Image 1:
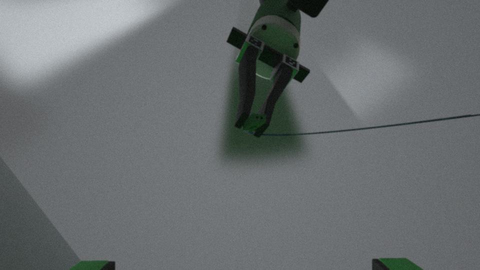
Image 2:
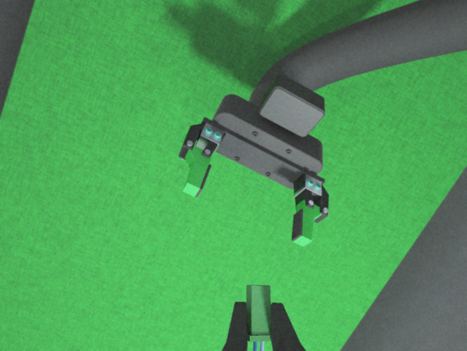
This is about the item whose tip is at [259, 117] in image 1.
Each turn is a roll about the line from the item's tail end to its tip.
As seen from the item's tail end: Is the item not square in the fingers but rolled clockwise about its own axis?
yes

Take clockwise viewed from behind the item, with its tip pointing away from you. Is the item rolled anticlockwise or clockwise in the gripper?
clockwise

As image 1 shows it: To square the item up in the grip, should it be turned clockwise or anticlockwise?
clockwise

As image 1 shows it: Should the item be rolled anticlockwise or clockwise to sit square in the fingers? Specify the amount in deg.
clockwise, 23°
